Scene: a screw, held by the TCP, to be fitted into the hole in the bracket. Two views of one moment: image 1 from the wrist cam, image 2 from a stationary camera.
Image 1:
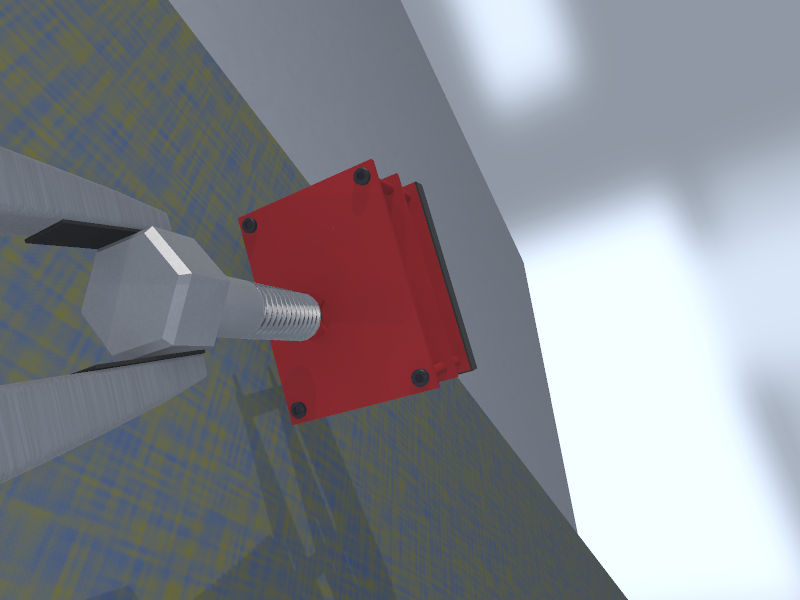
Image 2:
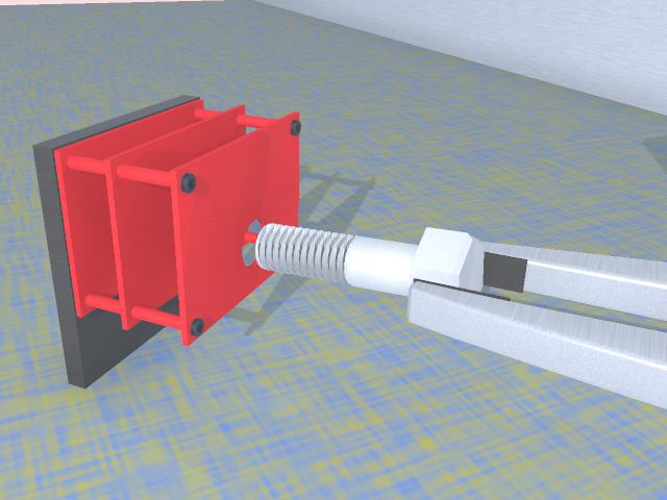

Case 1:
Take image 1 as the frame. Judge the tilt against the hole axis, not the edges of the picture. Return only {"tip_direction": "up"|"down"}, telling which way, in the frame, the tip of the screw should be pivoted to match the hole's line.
{"tip_direction": "up"}
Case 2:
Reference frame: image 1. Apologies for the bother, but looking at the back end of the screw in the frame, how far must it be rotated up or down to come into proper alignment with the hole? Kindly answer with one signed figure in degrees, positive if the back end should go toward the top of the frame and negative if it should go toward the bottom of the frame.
-6°
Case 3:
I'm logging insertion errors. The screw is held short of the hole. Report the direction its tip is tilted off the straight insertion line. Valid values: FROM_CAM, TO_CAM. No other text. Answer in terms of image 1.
FROM_CAM
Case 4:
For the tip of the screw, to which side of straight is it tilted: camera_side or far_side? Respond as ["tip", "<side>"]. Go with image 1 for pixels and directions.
["tip", "far_side"]
